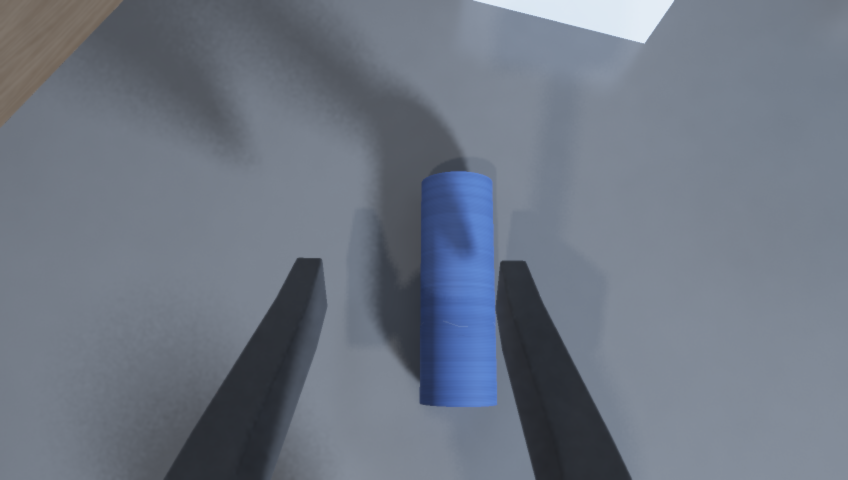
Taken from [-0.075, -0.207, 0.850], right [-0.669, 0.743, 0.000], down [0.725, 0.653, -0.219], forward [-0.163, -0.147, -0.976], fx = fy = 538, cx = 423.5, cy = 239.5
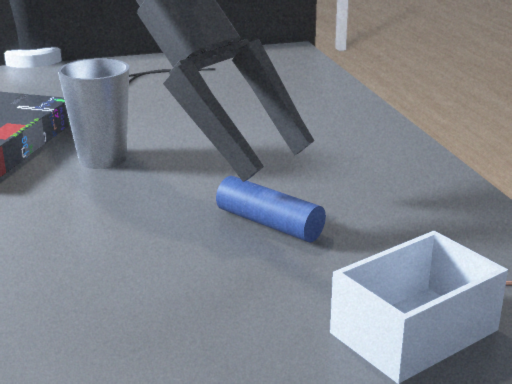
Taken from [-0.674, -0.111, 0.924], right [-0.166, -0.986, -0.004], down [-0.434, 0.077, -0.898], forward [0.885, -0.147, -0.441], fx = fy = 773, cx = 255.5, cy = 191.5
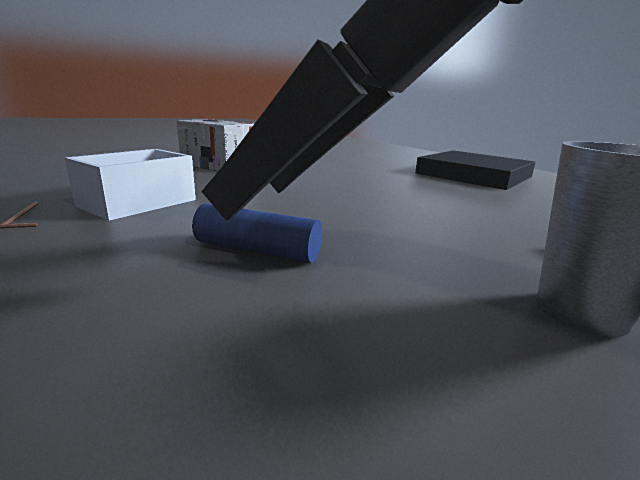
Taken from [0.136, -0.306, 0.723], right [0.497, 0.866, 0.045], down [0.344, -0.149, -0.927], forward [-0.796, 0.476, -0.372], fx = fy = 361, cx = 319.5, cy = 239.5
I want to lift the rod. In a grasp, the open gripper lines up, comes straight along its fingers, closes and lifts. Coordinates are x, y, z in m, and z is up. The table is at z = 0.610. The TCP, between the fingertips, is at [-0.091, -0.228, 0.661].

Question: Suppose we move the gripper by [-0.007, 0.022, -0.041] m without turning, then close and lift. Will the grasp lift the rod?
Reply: Yes
